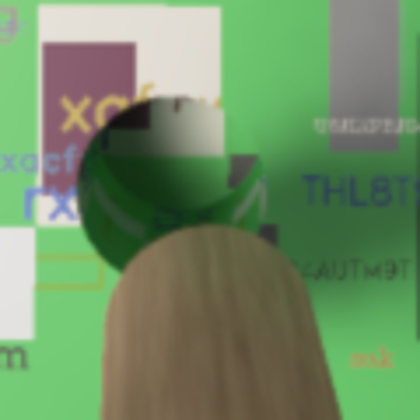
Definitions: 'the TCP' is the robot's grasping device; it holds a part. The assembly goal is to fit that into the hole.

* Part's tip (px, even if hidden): (208, 324)
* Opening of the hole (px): (170, 191)
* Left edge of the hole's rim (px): (75, 182)
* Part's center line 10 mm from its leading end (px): (213, 367)
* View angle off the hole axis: 16°
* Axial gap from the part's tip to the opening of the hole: 21.8 mm
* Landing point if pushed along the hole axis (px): (213, 244)
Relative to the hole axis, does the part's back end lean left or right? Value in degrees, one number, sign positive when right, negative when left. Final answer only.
4
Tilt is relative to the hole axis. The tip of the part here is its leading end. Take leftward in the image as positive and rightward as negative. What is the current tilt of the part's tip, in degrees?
4°
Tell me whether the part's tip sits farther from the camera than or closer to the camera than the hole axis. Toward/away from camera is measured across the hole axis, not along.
Farther
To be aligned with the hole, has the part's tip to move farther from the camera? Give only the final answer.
No
